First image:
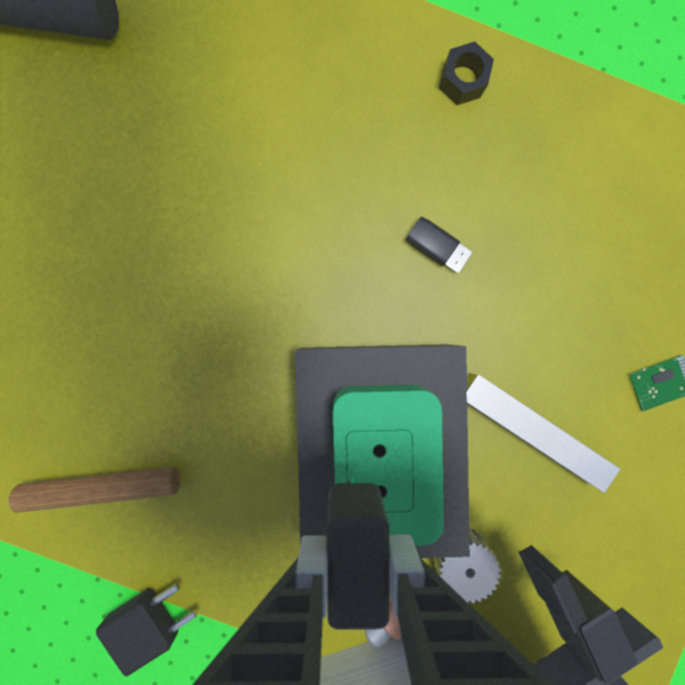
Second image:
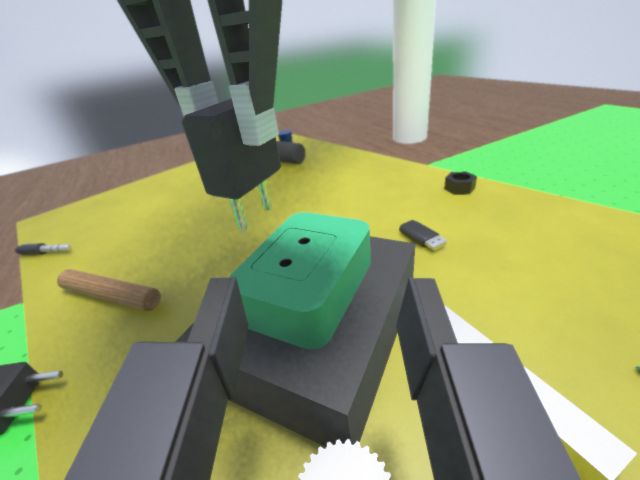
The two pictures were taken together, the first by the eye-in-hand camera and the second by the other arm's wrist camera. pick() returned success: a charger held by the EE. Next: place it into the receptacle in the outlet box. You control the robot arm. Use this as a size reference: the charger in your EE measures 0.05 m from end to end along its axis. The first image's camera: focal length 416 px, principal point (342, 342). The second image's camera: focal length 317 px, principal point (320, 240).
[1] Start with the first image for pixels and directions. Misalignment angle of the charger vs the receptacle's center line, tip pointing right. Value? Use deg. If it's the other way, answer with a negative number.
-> 0

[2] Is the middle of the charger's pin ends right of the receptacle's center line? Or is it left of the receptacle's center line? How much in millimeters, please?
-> Left, 14.4 mm

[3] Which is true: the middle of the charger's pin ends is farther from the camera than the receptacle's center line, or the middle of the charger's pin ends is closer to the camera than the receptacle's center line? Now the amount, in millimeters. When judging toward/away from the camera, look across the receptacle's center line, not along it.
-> Farther, 4.5 mm
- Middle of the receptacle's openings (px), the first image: (380, 471)
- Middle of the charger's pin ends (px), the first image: (352, 505)
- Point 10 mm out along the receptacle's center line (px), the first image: (382, 479)
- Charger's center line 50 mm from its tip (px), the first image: (358, 577)
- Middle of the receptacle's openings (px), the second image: (295, 251)
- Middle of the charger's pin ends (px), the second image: (256, 218)
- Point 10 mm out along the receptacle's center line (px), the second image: (292, 234)
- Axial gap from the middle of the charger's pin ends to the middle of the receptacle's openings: 20.9 mm
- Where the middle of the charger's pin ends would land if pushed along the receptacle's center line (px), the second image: (265, 254)
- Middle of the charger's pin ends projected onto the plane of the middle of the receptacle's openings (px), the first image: (350, 486)

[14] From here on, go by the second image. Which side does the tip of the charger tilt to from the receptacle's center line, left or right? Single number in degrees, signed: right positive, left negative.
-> 0
